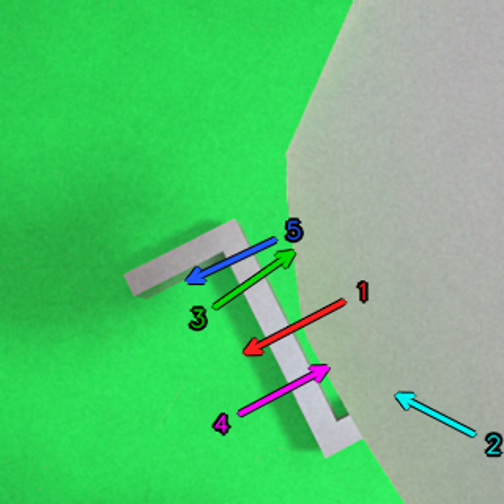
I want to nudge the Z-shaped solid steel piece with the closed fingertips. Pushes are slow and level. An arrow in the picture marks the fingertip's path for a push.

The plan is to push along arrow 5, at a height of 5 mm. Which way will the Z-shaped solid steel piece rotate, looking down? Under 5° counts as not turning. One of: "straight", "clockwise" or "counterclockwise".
counterclockwise
